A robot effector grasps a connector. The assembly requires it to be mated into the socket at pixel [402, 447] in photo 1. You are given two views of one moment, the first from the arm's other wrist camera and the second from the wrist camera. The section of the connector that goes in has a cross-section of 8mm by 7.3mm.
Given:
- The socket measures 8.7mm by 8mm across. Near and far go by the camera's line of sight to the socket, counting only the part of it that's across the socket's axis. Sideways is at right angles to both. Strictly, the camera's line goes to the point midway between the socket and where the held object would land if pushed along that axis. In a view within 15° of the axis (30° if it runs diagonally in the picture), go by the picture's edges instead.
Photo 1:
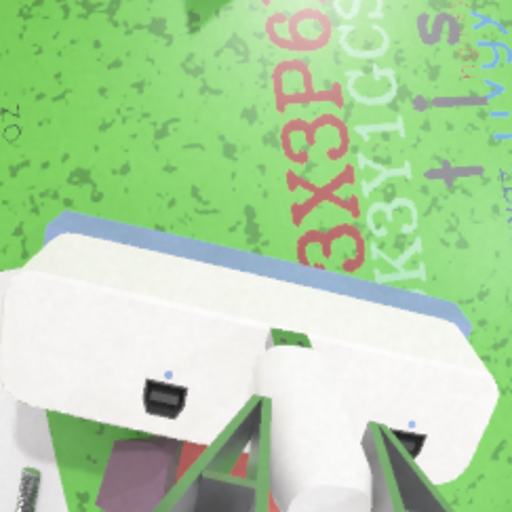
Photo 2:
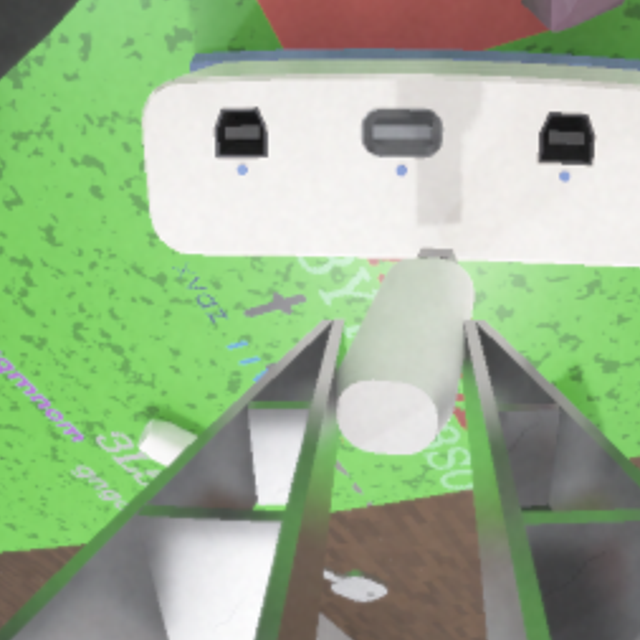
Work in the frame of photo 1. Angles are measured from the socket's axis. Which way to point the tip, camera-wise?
Away from the camera.
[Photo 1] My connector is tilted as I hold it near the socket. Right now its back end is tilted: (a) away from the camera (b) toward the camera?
a
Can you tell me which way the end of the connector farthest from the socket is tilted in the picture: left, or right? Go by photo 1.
Right
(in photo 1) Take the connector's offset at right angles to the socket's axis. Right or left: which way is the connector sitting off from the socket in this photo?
left
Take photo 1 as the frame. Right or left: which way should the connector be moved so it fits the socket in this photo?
right
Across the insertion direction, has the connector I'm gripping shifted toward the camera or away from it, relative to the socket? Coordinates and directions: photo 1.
It has shifted toward the camera.
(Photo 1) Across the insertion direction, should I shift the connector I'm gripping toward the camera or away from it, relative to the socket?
I should shift it away from the camera.
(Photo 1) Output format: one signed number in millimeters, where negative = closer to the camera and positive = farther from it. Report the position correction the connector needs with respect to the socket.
37.2
